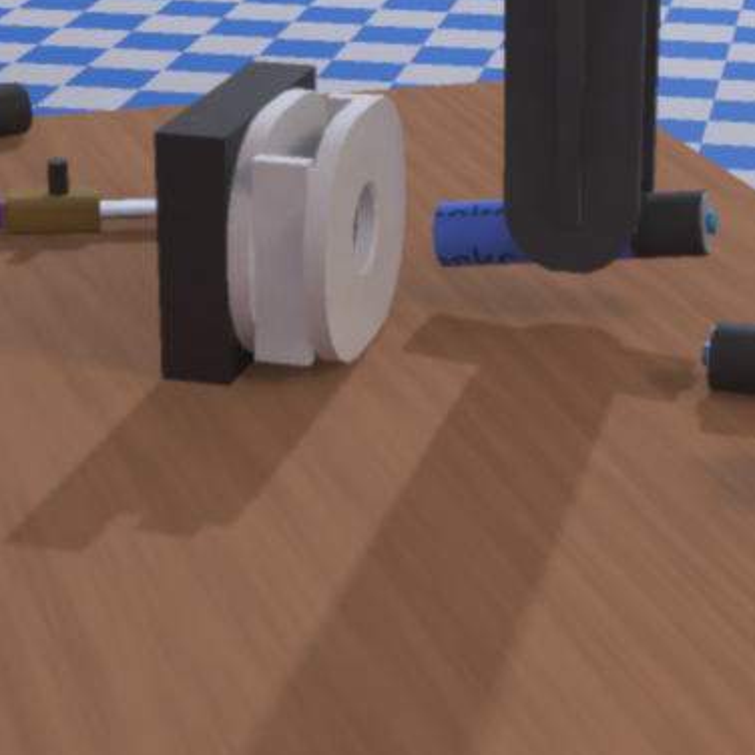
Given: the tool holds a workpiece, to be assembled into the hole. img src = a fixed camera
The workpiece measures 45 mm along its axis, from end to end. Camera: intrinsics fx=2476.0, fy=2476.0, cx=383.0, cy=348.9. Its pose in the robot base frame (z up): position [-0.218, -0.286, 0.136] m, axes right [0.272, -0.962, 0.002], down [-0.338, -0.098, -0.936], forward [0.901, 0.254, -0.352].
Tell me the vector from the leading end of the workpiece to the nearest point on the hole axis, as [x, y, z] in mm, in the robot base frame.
[-25.4, 0.0, 8.5]
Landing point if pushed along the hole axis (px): [409, 232]
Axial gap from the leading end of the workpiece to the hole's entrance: 5.3 mm
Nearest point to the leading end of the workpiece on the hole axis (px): [399, 231]
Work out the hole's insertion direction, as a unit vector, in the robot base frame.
[0.00, 1.00, 0.00]
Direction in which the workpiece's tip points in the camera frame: [-0.95, 0.03, 0.32]
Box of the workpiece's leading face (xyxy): [431, 204, 449, 265]
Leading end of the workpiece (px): [440, 235]
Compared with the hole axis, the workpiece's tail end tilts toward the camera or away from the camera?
Toward
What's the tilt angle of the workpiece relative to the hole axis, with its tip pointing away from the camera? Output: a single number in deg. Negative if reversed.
4
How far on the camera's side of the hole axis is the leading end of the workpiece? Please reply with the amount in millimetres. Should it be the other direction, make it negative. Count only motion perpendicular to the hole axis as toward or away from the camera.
-26.8
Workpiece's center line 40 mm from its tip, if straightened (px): [684, 256]
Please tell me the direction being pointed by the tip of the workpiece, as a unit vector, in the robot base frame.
[0.02, 0.99, -0.14]
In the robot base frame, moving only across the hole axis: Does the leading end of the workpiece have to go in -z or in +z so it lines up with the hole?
+z
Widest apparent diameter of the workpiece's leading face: 61 px
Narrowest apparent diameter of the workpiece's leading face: 18 px
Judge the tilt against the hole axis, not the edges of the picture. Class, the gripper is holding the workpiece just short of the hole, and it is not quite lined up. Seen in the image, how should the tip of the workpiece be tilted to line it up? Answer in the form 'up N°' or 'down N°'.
up 7°
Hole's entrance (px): [366, 228]
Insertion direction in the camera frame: [-0.96, -0.10, 0.25]
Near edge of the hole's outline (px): [354, 227]
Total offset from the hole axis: 26.8 mm
